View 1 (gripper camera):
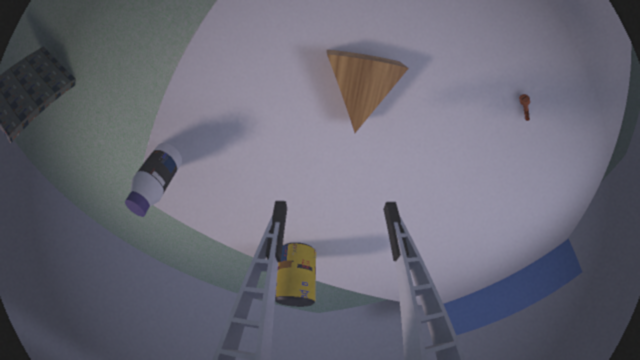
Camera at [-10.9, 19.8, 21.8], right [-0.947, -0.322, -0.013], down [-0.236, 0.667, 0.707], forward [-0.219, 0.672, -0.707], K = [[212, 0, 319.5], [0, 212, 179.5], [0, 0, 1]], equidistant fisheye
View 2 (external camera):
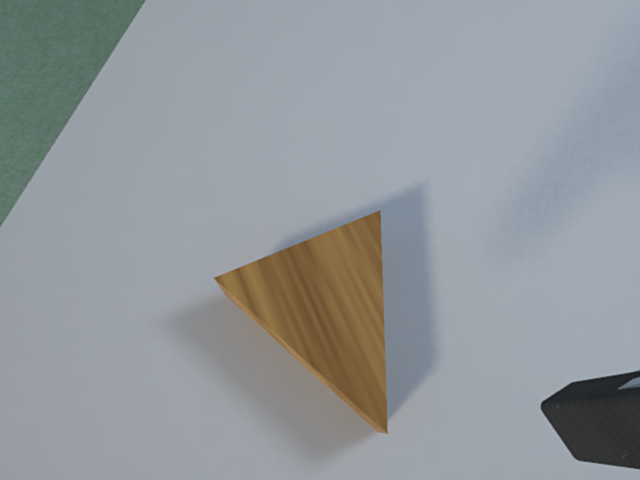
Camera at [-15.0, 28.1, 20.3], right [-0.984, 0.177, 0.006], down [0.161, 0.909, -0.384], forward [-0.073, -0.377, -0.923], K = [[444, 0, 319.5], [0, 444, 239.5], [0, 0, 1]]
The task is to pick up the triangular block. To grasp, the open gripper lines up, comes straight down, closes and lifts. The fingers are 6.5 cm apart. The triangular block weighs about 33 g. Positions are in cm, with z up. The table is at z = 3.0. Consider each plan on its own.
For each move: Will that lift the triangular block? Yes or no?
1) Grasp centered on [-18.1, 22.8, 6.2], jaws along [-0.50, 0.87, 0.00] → No
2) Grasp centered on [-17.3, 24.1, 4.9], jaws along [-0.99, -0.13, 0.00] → No
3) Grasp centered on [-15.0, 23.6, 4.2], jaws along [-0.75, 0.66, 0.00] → No
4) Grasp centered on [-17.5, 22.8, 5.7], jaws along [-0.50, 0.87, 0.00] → No
